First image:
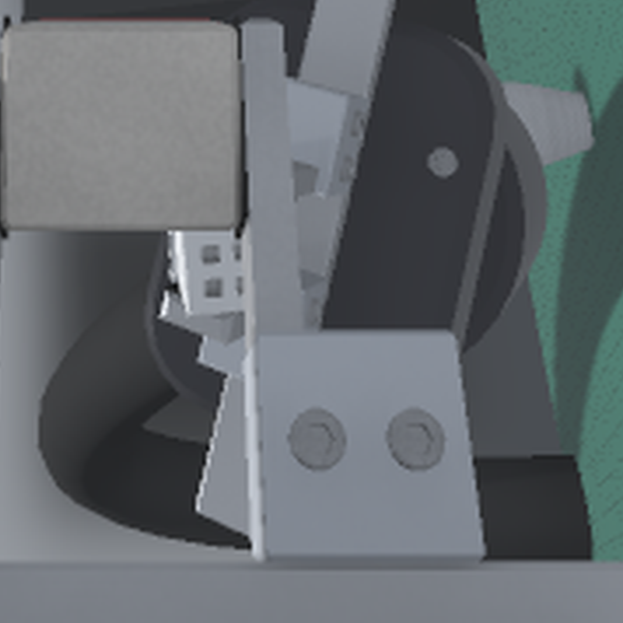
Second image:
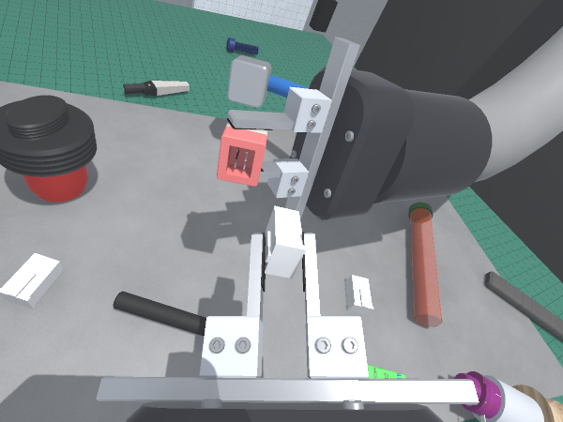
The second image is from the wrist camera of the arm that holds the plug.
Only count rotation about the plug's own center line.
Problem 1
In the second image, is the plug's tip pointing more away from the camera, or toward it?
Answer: Away
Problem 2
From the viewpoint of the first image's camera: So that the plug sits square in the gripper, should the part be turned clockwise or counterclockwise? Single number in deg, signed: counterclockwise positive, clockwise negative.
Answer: -18.9
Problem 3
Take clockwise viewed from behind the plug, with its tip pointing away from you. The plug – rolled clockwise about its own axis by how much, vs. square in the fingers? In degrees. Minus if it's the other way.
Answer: 18.9
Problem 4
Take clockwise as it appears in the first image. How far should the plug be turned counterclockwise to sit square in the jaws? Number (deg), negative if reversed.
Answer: -18.9
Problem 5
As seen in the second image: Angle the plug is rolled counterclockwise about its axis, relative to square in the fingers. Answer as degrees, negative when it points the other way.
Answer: -18.9
